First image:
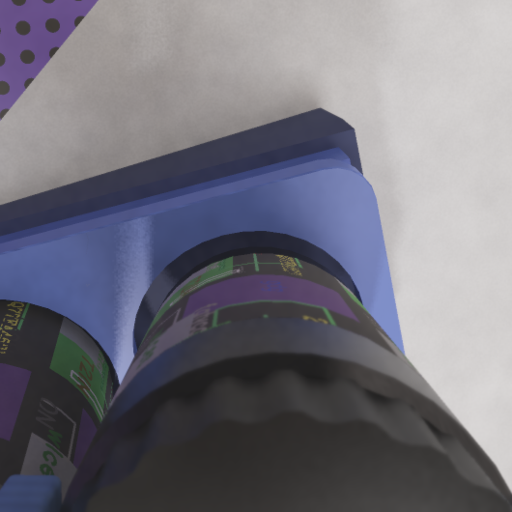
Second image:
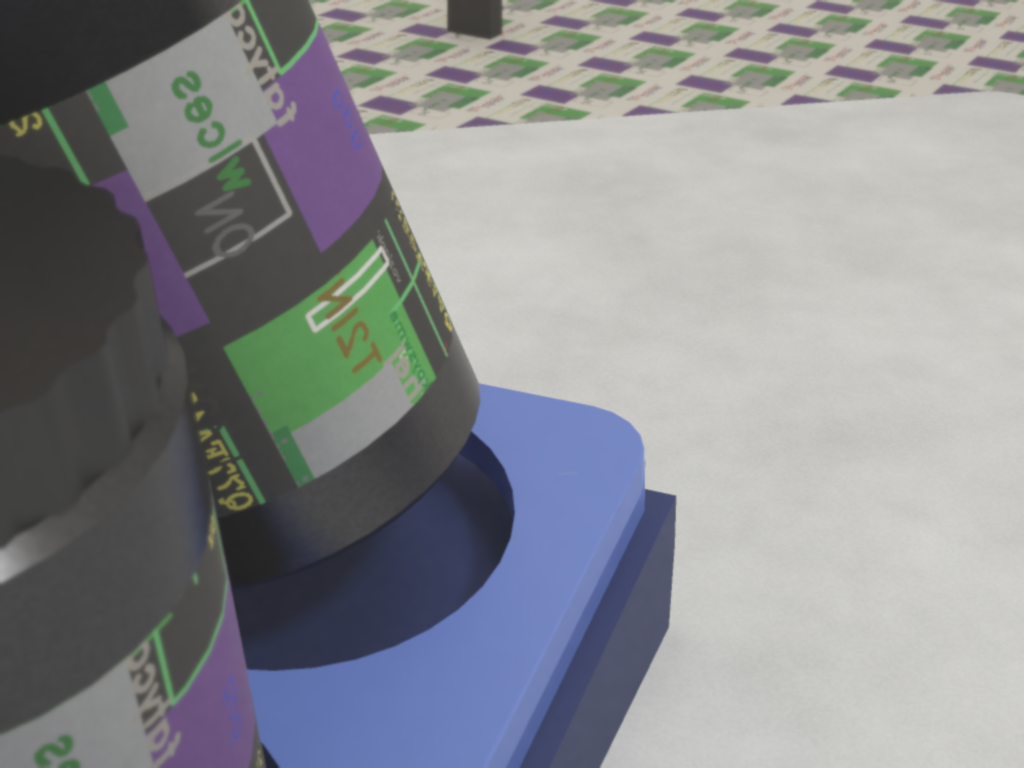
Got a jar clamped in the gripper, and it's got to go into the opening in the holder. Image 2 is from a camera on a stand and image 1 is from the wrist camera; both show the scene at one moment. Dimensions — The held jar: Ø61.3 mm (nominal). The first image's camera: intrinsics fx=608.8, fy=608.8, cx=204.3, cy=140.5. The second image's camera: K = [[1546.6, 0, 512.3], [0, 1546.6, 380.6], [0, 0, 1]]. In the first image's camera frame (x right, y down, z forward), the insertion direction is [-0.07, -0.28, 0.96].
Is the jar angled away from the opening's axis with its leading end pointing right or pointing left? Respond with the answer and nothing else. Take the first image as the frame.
right
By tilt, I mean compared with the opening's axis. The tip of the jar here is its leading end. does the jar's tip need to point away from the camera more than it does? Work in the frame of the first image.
no
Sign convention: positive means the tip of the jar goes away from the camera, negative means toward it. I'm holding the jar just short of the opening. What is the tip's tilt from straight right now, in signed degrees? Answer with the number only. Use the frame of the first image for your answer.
19
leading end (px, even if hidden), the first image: (260, 358)
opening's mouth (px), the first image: (250, 338)
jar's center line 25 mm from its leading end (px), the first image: (264, 394)
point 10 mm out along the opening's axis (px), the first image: (255, 360)
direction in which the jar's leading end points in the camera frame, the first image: [0.05, 0.02, 1.00]
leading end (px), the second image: (302, 465)
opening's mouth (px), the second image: (304, 516)
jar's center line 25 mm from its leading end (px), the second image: (233, 335)
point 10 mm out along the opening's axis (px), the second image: (297, 467)
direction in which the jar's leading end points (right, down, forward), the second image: [0.35, 0.80, 0.48]
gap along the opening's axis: 9.4 mm
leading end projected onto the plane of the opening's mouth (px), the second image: (309, 511)
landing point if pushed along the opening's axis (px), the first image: (255, 338)
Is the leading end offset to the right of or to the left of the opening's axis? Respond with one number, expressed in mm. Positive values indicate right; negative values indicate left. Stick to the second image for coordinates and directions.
0.9
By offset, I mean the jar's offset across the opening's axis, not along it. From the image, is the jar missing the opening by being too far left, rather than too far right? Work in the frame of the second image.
No
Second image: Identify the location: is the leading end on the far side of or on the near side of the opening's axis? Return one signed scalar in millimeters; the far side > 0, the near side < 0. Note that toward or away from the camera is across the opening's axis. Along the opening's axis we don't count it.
1.0
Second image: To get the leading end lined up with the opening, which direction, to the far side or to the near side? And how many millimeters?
1.0 mm to the near side
